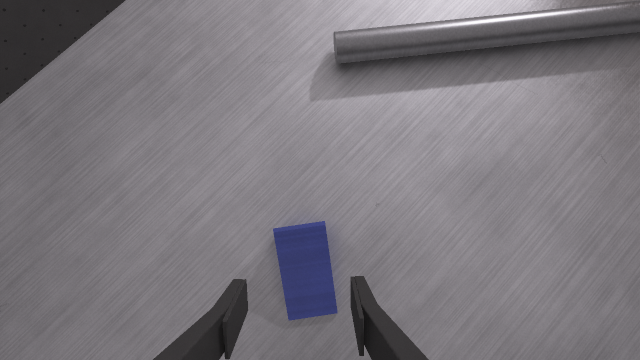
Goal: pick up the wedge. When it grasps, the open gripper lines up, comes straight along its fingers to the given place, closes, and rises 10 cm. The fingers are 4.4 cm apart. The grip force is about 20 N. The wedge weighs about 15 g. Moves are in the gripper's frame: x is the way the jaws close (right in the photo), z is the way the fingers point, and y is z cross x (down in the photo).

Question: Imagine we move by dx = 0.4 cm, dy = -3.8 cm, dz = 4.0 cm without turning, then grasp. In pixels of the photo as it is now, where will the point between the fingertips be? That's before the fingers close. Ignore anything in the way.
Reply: [308, 189]

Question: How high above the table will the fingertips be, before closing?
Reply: 2.0 cm

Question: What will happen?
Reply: The fingers miss it, and close on air.
